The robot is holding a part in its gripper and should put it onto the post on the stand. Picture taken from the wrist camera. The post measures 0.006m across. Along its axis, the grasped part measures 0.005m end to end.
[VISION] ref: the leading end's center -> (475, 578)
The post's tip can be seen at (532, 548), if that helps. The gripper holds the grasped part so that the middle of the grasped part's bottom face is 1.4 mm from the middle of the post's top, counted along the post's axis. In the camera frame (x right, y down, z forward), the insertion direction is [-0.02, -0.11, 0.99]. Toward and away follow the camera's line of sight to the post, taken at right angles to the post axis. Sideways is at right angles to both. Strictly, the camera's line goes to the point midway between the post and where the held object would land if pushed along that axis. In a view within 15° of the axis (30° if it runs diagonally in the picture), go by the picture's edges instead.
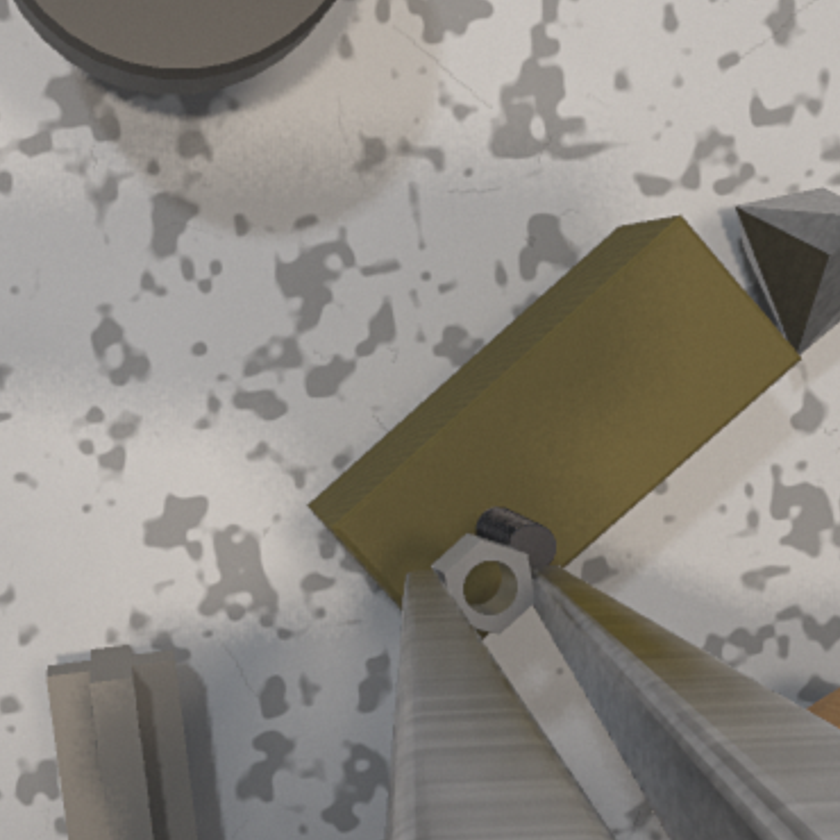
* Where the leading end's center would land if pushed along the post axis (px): (471, 576)
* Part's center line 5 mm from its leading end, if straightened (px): (487, 587)

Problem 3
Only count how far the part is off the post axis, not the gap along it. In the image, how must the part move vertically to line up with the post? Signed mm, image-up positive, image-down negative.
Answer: +6.5 mm

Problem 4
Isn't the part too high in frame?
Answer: No
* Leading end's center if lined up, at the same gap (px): (536, 550)

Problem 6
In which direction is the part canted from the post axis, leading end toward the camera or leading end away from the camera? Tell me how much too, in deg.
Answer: Toward, 3°

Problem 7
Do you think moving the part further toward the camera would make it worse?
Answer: Yes

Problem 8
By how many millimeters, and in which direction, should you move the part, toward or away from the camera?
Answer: 4.3 mm away from the camera
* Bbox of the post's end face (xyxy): [508, 523, 557, 572]
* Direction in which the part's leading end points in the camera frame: [-0.08, -0.11, 0.99]
